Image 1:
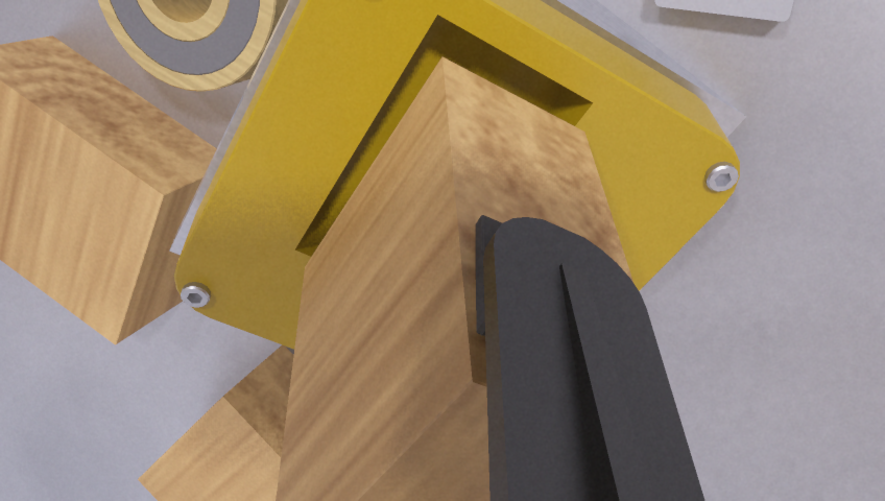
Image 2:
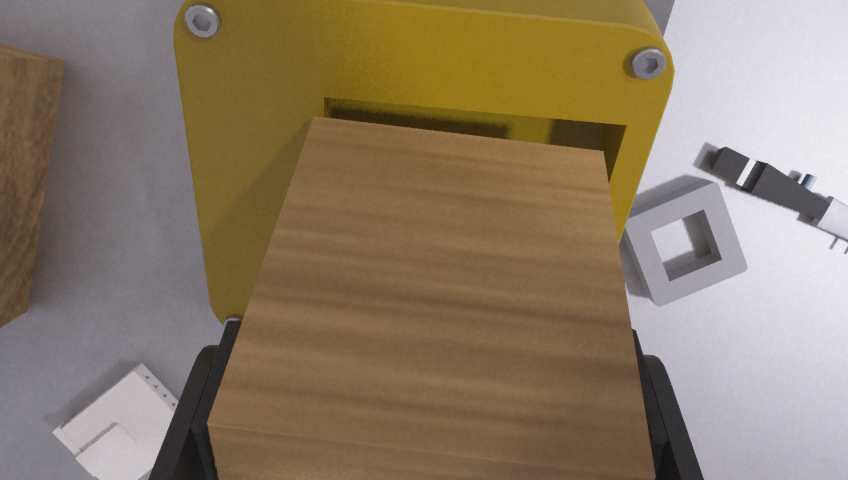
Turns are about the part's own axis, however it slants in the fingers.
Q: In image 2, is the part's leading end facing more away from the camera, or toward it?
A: Away

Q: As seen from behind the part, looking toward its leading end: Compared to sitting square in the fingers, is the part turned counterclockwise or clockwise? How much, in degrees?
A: Clockwise, 5°
